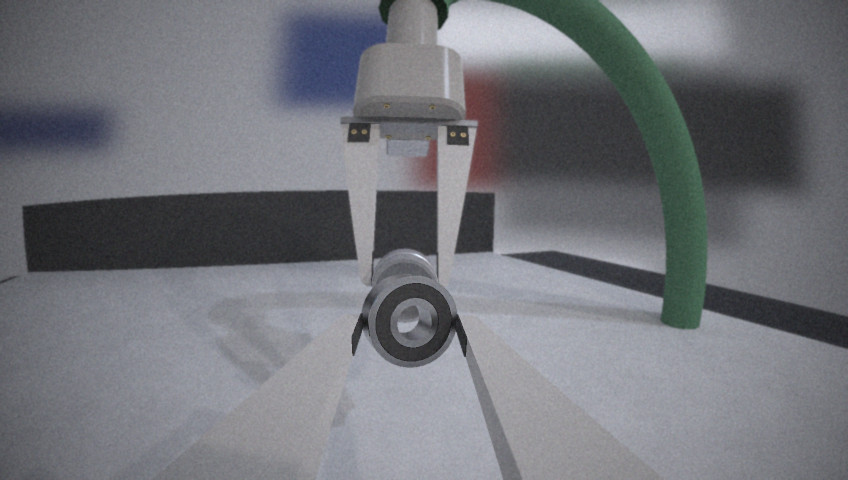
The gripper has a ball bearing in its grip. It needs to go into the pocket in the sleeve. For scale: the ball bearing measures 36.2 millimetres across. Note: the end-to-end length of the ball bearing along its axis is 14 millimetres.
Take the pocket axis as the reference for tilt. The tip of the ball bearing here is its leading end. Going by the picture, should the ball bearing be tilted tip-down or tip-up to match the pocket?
tip-up
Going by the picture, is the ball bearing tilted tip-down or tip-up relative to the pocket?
tip-down
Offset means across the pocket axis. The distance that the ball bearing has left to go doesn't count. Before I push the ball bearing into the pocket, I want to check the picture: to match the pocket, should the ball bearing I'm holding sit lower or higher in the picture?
lower
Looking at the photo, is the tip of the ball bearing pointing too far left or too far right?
It's pointing too far left.
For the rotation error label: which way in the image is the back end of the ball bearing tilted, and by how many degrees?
Right, 17°
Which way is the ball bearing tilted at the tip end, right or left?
Left
